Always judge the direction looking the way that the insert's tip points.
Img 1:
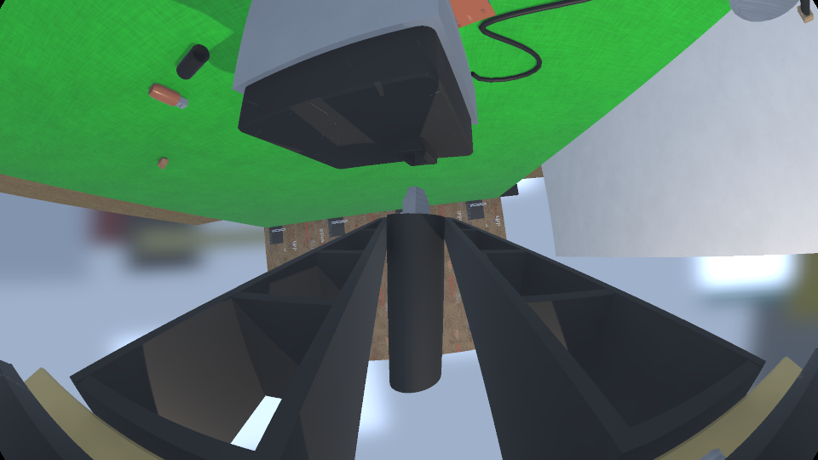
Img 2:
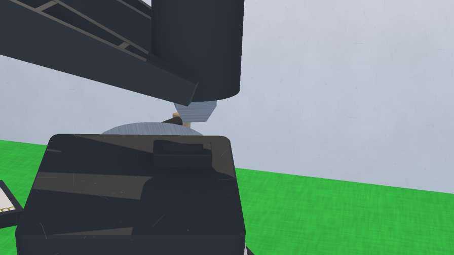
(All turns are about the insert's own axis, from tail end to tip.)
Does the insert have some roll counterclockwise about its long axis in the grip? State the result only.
yes
